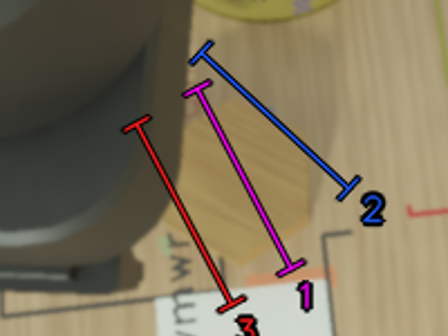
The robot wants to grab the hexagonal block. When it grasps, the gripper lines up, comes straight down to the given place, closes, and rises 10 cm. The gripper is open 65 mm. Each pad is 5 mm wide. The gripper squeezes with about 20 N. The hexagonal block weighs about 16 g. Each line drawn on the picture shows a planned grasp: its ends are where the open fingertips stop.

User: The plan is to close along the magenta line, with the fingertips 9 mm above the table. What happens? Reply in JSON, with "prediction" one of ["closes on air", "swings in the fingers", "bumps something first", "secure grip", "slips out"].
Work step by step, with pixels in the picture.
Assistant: Open fingertips: (197, 88) and (291, 268)
Way in: clear.
The fingers overlap it by 7 mm from their tips.
Width at the pads: 44 mm
Once gripped, the pads press on it head-on.
Weight: about 16 g
Center of mass: (237, 182), 3 mm horizontally from the middle of where it's gripped
The pads can hold that.
Answer: {"prediction": "secure grip"}
